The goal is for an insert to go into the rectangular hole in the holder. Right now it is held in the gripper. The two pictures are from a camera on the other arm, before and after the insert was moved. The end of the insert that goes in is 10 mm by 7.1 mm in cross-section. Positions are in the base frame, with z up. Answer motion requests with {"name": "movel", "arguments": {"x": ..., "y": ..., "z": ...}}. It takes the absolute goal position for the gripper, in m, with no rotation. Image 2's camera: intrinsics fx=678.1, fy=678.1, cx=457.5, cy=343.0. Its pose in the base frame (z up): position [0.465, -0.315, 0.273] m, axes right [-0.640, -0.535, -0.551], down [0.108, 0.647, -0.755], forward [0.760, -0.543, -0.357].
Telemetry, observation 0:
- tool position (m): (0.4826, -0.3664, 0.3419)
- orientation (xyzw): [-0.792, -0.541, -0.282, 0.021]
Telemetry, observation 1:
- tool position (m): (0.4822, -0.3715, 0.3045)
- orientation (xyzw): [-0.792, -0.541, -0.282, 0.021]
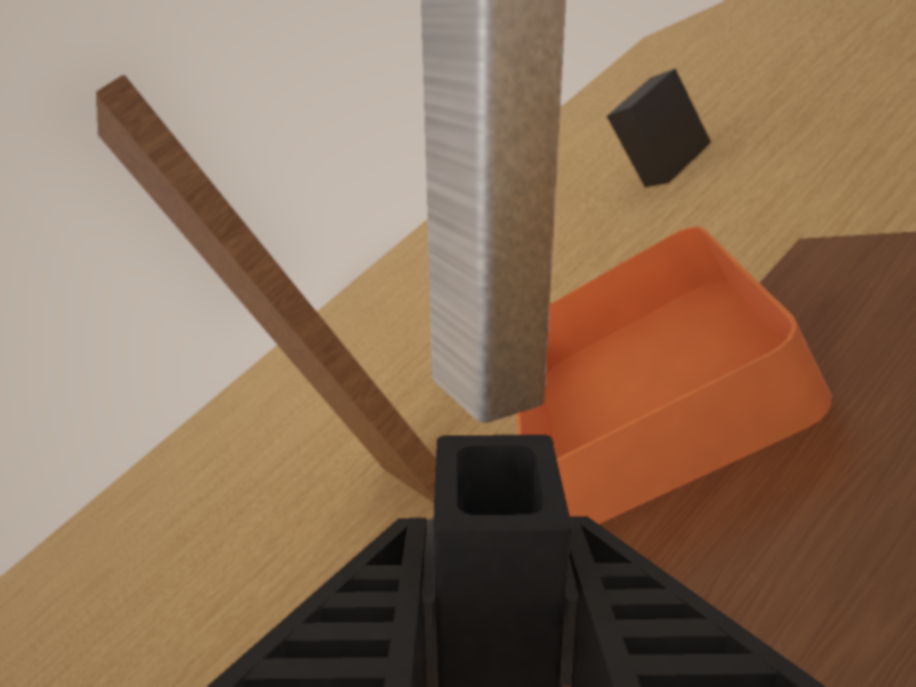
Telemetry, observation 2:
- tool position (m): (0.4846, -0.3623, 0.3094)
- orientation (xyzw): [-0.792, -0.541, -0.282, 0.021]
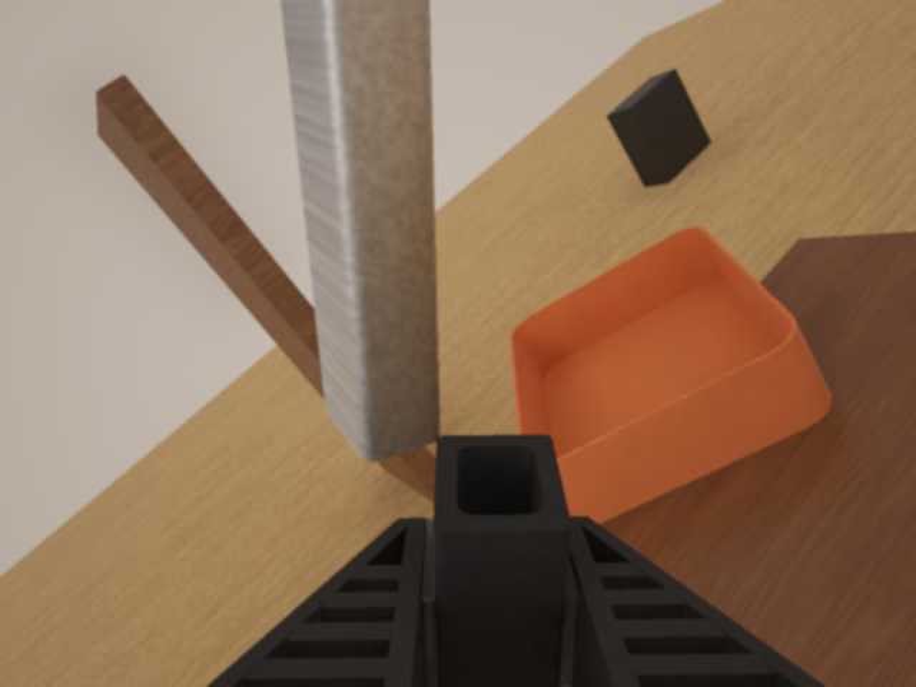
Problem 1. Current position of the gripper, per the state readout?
(0.4846, -0.3623, 0.3094)
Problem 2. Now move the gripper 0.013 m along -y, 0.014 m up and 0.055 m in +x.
{"name": "movel", "arguments": {"x": 0.5396, "y": -0.3753, "z": 0.3234}}
